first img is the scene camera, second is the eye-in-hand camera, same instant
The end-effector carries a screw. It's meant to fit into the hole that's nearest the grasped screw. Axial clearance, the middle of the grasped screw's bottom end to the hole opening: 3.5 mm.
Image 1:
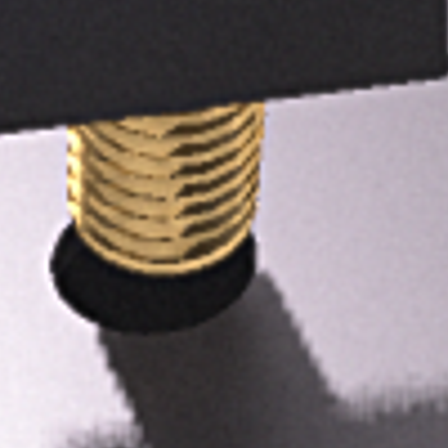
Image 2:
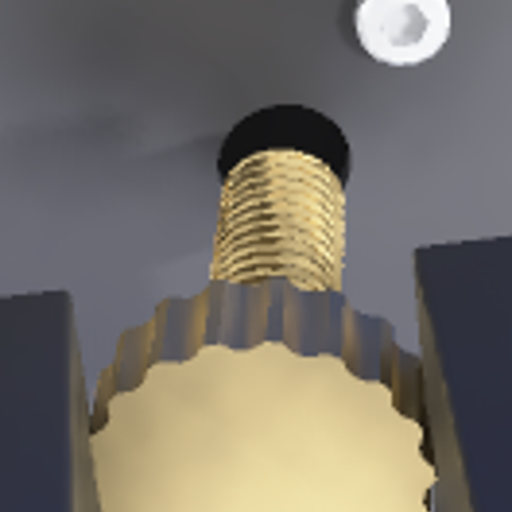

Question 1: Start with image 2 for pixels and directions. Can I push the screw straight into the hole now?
Not yet. Tilt the screw's rear end 7° to the right and 5° nearer to the camera, pivoting on its tip. Shift the screw 0.5 mm nearer to the camera. Then push it straight in.
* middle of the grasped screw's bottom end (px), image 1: [162, 203]
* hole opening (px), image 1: [154, 259]
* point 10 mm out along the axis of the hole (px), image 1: [137, 81]
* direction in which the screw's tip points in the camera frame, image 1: [-0.07, 0.73, 0.69]
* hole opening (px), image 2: [284, 164]
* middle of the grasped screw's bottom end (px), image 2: [282, 198]
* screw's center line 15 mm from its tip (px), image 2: [270, 342]
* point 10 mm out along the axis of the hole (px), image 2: [296, 240]
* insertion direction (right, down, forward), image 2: [-0.08, -0.47, 0.88]
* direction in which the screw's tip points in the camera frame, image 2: [0.04, -0.55, 0.83]
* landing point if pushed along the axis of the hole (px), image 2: [278, 172]
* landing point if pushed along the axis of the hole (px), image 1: [168, 265]
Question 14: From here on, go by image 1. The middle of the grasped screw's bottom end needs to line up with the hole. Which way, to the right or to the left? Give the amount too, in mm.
0.5 mm left
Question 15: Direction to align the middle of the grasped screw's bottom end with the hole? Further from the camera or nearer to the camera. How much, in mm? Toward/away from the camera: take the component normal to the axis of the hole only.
0.4 mm further
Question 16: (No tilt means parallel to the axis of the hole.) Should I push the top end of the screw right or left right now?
Left
